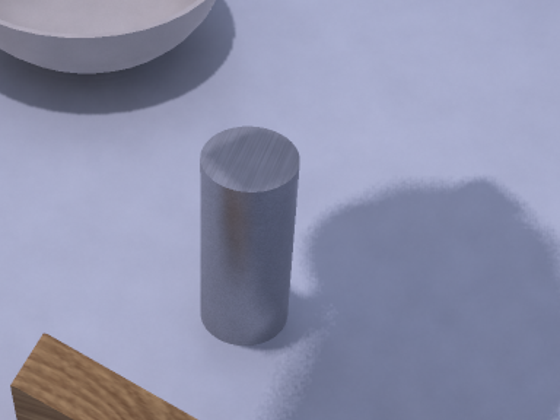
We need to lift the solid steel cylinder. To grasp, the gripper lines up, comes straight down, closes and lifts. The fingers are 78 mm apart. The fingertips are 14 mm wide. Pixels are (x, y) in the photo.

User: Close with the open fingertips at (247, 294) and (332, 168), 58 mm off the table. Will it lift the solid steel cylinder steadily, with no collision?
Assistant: No.
